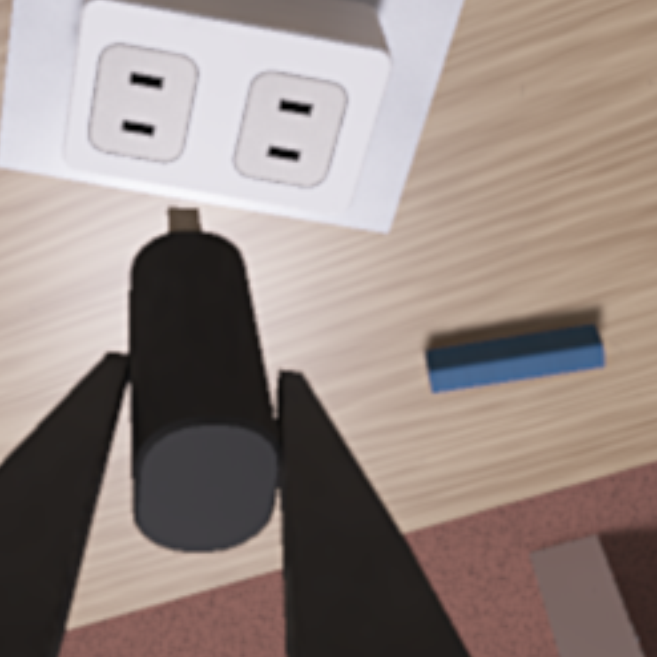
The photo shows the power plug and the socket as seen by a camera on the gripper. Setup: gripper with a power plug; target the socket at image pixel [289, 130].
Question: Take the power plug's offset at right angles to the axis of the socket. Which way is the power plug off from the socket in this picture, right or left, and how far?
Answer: Left, 24 mm
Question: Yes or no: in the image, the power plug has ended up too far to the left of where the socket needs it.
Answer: Yes
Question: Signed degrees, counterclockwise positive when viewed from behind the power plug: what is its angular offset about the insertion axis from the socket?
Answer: +6
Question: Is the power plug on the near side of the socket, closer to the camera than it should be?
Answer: Yes
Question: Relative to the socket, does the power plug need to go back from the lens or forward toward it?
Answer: Back from the lens, 1 mm.
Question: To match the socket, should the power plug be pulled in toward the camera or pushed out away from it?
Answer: Pushed out
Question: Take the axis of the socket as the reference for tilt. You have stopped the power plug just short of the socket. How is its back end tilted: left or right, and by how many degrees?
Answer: Right, 6°
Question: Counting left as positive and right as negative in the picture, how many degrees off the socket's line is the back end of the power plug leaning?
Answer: -6°
